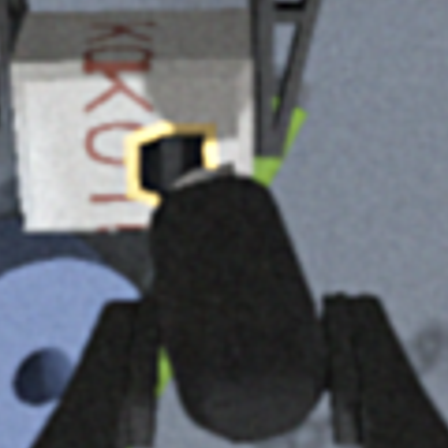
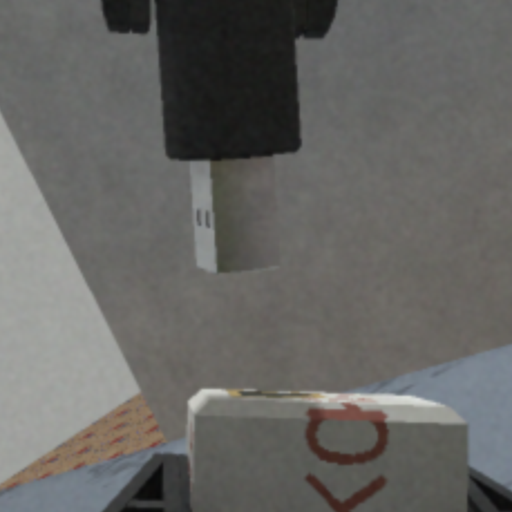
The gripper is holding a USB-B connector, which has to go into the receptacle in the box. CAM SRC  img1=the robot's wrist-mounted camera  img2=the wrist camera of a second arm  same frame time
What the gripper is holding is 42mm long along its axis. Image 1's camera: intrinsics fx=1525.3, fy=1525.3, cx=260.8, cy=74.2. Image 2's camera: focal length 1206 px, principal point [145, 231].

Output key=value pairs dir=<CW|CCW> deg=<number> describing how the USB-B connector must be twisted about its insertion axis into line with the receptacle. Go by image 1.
dir=CW deg=13
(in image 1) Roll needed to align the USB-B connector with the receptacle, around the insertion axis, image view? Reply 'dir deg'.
cw 13
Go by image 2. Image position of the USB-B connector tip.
[239, 268]
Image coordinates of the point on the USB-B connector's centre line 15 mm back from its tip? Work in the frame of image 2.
[230, 127]
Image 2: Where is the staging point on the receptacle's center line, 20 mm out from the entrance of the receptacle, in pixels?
[280, 209]
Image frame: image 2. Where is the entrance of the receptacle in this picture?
[276, 394]
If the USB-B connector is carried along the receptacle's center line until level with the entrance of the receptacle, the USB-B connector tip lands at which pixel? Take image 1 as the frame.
[210, 145]
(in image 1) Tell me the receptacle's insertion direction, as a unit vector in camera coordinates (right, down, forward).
[-0.02, -0.41, 0.91]
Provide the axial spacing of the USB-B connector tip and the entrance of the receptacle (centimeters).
1.33
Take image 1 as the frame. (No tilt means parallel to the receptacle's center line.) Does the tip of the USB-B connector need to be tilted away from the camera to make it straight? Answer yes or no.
no
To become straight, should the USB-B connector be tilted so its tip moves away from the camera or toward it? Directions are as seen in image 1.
It should be tilted so its tip moves toward the camera.
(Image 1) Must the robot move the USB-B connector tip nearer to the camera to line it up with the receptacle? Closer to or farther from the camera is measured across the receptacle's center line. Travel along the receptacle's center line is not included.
no
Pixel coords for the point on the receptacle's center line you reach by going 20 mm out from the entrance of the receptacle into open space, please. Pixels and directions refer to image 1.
[165, 259]
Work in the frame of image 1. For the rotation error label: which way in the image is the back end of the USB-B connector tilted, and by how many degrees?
Right, 5°
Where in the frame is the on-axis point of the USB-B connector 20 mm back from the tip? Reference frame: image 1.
[228, 278]
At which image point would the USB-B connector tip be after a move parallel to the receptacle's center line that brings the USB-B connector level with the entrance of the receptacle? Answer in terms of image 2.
[236, 394]
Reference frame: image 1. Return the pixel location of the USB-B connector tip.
[209, 203]
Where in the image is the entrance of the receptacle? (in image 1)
[171, 166]
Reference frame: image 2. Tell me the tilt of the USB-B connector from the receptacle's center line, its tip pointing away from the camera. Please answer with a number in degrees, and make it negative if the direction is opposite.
10
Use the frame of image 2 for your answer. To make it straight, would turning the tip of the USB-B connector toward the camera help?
Yes
